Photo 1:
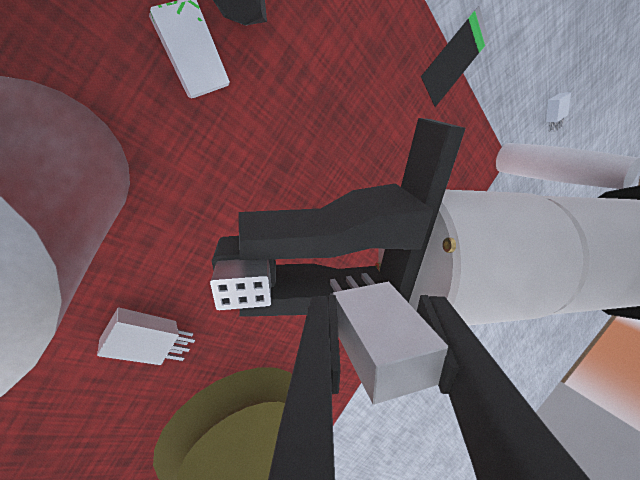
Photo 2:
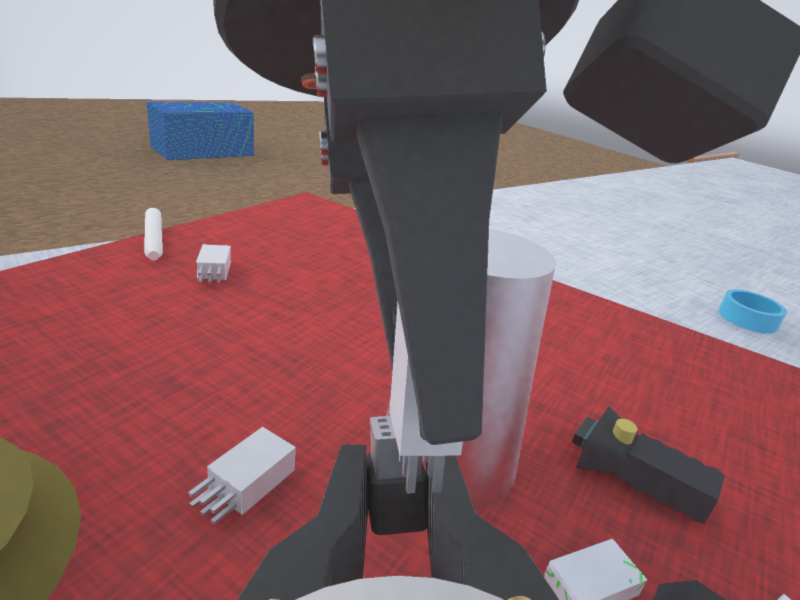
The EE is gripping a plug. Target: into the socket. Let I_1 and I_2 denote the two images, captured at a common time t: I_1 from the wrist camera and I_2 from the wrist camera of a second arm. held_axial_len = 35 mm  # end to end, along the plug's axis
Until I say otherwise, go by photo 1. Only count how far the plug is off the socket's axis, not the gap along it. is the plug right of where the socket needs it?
yes
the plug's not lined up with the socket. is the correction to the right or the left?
to the left
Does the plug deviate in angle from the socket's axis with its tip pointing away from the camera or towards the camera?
Away
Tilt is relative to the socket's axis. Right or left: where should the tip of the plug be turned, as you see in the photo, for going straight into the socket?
right
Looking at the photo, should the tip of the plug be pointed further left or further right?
It should be pointed further right.
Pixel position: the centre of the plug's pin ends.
(348, 285)
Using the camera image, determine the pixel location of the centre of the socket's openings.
(241, 293)
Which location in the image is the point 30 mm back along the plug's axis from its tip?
(399, 359)
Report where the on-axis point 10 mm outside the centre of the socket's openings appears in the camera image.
(238, 317)
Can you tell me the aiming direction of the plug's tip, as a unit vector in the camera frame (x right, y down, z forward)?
[-0.29, -0.41, 0.87]
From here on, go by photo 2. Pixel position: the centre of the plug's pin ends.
(419, 474)
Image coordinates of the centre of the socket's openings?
(394, 426)
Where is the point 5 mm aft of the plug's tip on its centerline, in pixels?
(421, 452)
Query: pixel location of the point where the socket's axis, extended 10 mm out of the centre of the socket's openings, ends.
(393, 388)
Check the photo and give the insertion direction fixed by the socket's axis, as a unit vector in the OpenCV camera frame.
[0.02, 0.99, 0.11]
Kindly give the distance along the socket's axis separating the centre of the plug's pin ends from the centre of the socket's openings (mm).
1 mm
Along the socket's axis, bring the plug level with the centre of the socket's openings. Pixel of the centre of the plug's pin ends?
(419, 481)
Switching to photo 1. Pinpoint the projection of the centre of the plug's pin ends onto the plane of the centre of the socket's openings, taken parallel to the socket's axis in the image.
(347, 282)
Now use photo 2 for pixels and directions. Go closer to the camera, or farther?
Farther.
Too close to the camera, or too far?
Too close.
